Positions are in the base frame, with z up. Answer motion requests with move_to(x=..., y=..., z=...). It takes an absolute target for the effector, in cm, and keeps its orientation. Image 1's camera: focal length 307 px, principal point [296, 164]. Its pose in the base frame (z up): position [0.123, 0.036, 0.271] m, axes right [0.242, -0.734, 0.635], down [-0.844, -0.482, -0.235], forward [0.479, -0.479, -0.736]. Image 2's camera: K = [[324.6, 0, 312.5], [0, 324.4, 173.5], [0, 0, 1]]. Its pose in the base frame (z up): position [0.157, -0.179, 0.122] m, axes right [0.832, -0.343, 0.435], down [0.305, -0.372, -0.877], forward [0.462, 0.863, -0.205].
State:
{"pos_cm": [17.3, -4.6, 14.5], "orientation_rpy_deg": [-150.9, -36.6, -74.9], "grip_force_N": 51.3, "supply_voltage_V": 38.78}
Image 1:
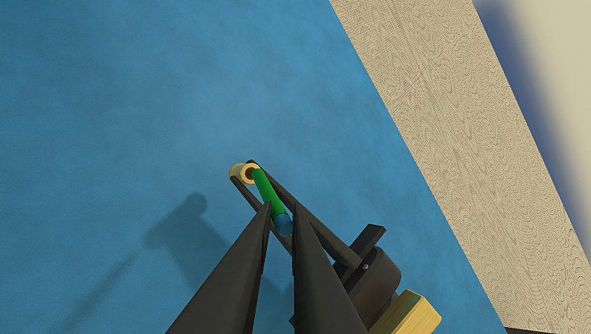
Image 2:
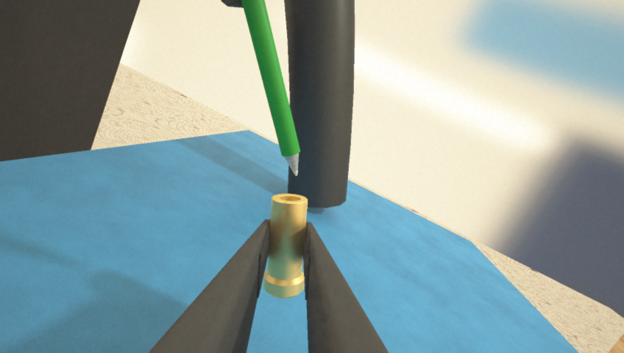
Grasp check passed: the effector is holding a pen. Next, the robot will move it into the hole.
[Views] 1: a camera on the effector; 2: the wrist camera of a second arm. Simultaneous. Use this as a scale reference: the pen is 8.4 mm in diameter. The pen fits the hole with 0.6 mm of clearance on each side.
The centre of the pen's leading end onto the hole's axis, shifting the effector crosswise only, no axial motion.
move_to(x=17.0, y=-4.7, z=14.4)
